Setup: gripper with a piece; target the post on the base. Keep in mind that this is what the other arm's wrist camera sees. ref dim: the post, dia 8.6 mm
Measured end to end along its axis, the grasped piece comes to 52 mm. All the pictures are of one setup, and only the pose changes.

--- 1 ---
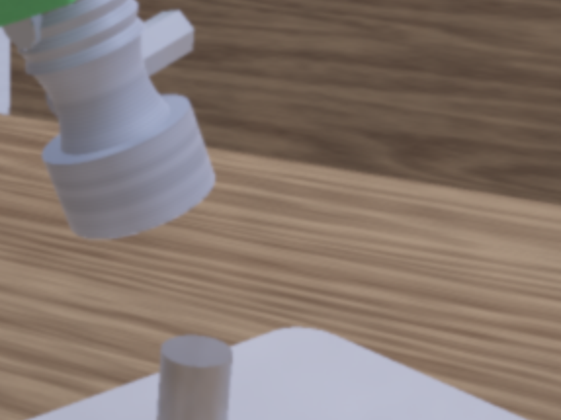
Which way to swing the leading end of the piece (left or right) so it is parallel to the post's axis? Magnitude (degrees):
Left, 21.5°

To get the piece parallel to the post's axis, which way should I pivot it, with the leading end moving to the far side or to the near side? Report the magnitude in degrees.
Near side, 3.9°

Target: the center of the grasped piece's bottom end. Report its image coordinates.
x=142, y=203

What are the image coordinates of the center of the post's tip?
x=196, y=350

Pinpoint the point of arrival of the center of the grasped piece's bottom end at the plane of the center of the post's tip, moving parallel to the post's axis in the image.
x=137, y=311

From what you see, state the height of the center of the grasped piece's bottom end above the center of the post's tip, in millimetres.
14.8 mm

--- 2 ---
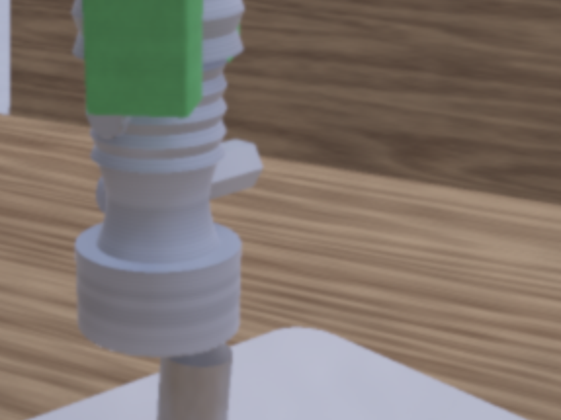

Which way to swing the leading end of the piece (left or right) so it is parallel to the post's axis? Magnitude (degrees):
Left, 3.1°

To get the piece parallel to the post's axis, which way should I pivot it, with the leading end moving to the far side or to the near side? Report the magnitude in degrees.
Far side, 0.3°

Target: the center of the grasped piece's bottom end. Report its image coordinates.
x=157, y=323

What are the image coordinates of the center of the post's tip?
x=196, y=350

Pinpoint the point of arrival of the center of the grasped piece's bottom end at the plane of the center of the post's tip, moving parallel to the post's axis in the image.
x=156, y=351

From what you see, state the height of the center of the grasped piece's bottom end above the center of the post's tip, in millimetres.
3.7 mm

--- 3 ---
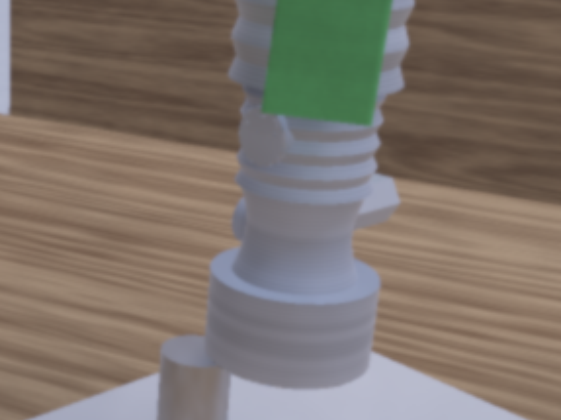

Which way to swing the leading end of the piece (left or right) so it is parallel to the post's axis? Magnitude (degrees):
Right, 0.1°

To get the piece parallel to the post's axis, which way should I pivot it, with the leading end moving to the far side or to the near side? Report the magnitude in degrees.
Far side, 1.1°

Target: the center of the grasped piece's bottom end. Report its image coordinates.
x=285, y=353

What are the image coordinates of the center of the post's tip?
x=196, y=350

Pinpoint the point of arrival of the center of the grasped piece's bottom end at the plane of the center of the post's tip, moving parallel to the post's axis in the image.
x=284, y=362

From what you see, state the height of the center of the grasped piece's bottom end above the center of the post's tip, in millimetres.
1.2 mm

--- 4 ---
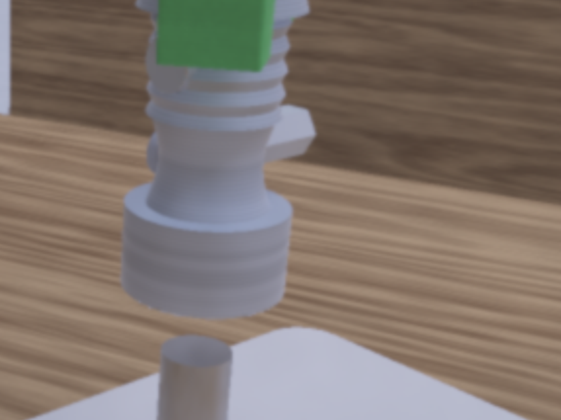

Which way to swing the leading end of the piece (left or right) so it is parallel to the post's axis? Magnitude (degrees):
0.0°

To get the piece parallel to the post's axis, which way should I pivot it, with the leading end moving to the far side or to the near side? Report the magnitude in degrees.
0.0°

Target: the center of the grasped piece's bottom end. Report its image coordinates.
x=201, y=286

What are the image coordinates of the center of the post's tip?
x=196, y=350

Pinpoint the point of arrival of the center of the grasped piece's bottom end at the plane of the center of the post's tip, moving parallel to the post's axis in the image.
x=196, y=350

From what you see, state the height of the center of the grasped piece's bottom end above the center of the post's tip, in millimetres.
8.4 mm

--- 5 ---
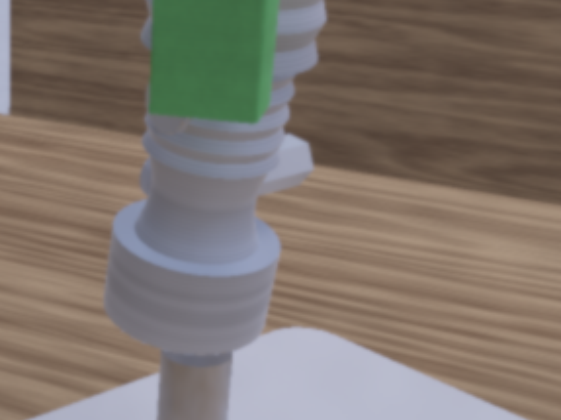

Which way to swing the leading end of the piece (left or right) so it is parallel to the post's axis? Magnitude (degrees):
Right, 5.0°

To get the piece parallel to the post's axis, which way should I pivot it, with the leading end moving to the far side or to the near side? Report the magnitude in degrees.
Near side, 6.9°

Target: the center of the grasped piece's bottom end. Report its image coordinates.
x=183, y=310

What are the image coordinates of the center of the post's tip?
x=196, y=350

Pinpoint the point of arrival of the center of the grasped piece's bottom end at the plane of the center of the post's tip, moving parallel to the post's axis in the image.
x=180, y=353

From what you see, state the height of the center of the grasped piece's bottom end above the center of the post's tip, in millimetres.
5.6 mm

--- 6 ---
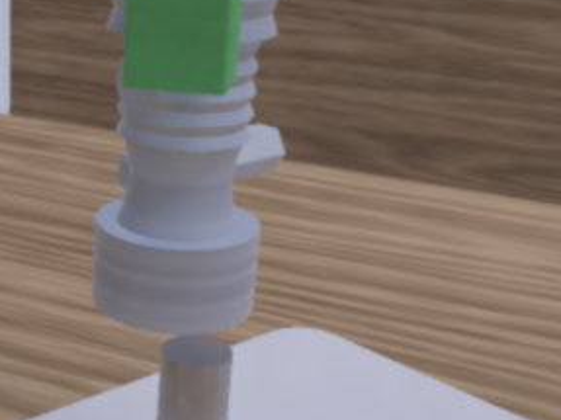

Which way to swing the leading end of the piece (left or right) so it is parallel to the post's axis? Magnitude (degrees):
Right, 0.6°

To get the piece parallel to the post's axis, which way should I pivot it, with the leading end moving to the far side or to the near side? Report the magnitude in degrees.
0.0°

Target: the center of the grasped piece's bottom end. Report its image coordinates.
x=171, y=301

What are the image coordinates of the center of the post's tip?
x=196, y=350

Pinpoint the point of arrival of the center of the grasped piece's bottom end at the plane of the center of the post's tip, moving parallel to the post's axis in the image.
x=168, y=345

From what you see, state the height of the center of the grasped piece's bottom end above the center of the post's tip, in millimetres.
5.9 mm

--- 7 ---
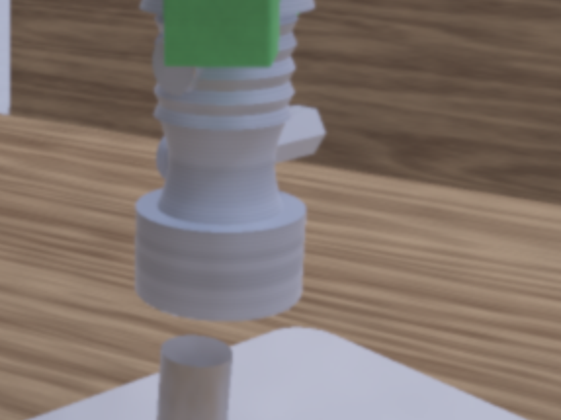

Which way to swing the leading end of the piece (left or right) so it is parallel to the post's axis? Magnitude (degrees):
Left, 2.4°

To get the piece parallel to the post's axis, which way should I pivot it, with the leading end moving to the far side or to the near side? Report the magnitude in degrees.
Far side, 1.6°

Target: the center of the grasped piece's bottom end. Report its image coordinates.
x=217, y=290

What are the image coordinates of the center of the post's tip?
x=196, y=350

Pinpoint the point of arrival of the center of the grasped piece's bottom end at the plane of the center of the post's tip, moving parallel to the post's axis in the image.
x=212, y=356

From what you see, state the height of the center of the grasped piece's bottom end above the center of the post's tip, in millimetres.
8.6 mm

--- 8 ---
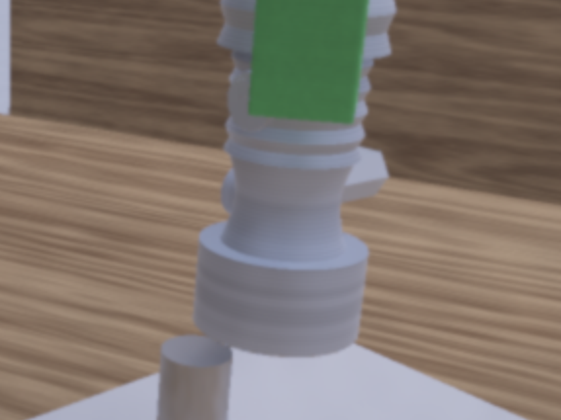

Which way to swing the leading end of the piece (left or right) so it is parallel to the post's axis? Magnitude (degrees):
Right, 0.3°

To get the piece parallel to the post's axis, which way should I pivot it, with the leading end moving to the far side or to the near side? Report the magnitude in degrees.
Far side, 3.1°

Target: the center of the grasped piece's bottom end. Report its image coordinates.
x=274, y=326

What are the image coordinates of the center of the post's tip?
x=196, y=350

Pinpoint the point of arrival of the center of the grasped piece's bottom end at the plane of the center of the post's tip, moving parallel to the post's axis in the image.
x=270, y=359

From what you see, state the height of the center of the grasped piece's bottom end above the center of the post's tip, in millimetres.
4.3 mm
